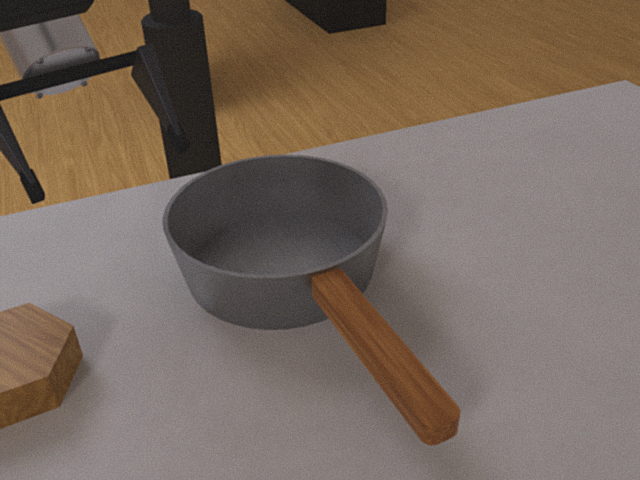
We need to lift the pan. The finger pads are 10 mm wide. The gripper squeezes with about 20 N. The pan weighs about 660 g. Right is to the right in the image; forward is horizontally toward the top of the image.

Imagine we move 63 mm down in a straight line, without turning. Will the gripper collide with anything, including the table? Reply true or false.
true
